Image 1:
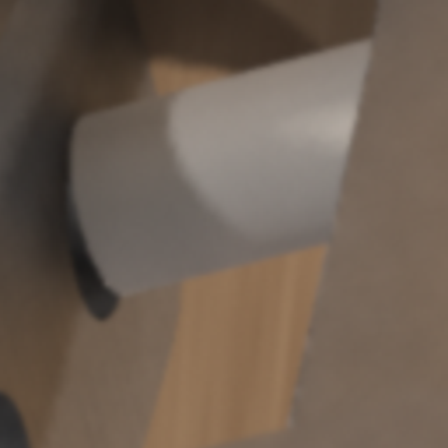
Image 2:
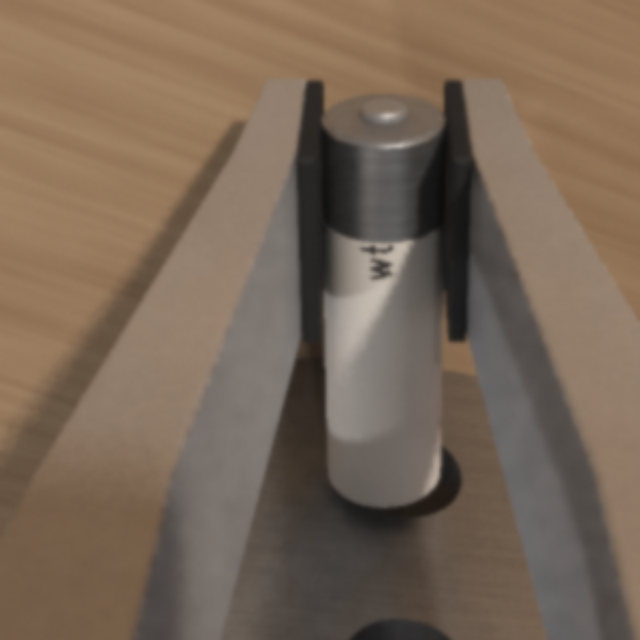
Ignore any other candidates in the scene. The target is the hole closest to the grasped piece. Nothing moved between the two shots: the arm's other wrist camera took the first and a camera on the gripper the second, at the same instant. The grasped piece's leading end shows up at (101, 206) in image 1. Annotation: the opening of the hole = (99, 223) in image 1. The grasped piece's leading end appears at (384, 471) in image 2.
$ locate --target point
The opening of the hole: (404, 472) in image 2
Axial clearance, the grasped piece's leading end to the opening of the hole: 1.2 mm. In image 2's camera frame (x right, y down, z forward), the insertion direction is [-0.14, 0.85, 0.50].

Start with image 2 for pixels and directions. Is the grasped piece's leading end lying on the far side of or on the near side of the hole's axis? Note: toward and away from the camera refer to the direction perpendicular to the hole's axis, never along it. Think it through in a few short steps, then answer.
Image 2: leading end at (384, 471), hole at (404, 472)
Image 1: leading end at (101, 206), hole at (99, 223)
Let g be the gap along the axis, d the offset away from image 2's camera, and s the offset to the right in image 2
s ≈ -2.5 mm
In image 2 it looks -0.5 mm out along the axis: 0.71 g + 0.71 d + 0.01 s = -0.5
In image 1 it looks 0.3 mm out along the axis: 0.95 g + 0.28 d + 0.15 s = 0.3
Solving: g = 1.3 mm, d = -2.0 mm
=> Near side

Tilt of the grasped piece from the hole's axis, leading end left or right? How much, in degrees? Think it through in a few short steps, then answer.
Leading end at (384, 471)
50 mm back along its center line: (384, 116)
If it were straight, that would be at (445, 142)
The difference has a component of 66.8 px left
At about 9.01 px/mm, that's 66.8 / 9.01 = 7.4 mm
Its rear end leans asin(7.4 / 50) = 9° that way, so its leading end points right
=> 9 degrees right

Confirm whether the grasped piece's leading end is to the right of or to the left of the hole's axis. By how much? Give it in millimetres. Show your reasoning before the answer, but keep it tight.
Leading end at (384, 471), hole at (404, 472)
Gap along the axis ≈ 1.2 mm
Pushed straight in, it lands at (382, 478)
Its miss has a component of 19.7 px left
Scale that way ≈ 7.77 px/mm
Offset = 19.7 / 7.77 = 2.5 mm
=> 2.5 mm left

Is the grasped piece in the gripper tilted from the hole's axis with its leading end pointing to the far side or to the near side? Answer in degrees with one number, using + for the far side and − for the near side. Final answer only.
-5
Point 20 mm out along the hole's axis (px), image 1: (342, 204)
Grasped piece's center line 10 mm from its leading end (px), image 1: (221, 174)
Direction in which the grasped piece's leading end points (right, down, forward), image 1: [-0.95, 0.27, 0.13]
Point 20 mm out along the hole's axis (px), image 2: (427, 354)
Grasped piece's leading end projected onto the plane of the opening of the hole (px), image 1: (86, 207)

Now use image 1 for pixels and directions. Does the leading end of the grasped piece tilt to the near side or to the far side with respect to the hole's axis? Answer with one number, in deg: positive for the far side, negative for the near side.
0
